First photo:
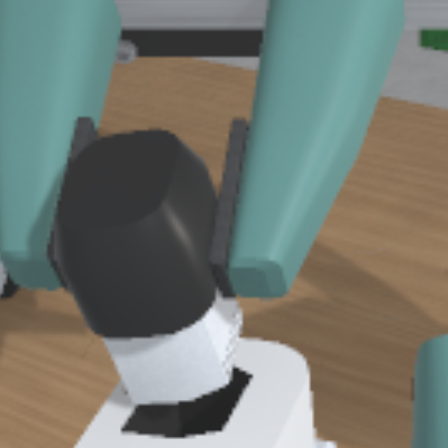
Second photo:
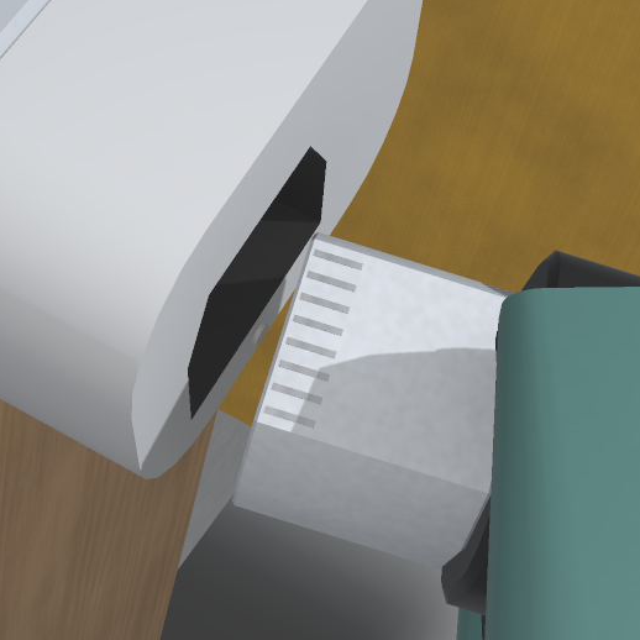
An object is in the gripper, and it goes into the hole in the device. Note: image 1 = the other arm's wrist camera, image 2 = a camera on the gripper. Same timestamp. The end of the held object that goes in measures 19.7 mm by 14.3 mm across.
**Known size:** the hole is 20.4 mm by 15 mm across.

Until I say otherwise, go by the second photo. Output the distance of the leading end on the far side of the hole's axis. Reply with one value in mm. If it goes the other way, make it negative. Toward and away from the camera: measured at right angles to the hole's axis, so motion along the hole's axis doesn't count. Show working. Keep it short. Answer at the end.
The second photo: leading end at [275, 357], hole at [259, 270]
The first photo: leading end at [191, 354], hole at [191, 397]
Let g be the gap along the axis, d the offset away from the second photo's camera, and s the offset downward in the second photo
s ≈ 5.1 mm
In the second photo it looks 3.9 mm out along the axis: 0.97 g + 0.24 d - 0.01 s = 3.9
In the first photo it looks 1.0 mm across the axis (right is positive): -1.0 d = 1.0
Solving: g = 4.3 mm, d = -1.0 mm
So: -1.0

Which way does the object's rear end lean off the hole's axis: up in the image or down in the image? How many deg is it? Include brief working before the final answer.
Leading end at [275, 357]
10 mm back along its center line: [406, 397]
If it were straight, that would be at [396, 420]
The difference has a component of 24.2 px up in the image
At about 13.83 px/mm, that's 24.2 / 13.83 = 1.7 mm
Its rear end leans asin(1.7 / 10) = 10° that way, so its leading end points down in the image
So: 10 degrees up

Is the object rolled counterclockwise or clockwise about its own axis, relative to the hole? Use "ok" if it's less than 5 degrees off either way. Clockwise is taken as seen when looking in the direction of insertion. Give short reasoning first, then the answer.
Across its leading end, its midline runs from [235, 484] to [313, 238]
Matched to the hole, that would run from [236, 480] to [311, 245]
So it's rolled about 7° counterclockwise
So: counterclockwise

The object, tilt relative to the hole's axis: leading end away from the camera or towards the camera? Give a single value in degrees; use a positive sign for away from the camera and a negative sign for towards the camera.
-11

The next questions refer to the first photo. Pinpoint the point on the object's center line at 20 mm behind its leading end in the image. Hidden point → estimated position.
[152, 259]

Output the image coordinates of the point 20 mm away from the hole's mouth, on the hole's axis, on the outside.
[174, 284]

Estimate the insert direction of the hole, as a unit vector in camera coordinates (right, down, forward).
[0.10, 0.84, 0.53]

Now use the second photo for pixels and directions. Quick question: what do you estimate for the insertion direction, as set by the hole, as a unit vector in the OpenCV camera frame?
[-0.88, -0.44, 0.20]

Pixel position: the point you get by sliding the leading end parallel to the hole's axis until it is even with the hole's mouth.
[225, 330]

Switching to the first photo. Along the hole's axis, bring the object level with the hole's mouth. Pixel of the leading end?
[195, 377]
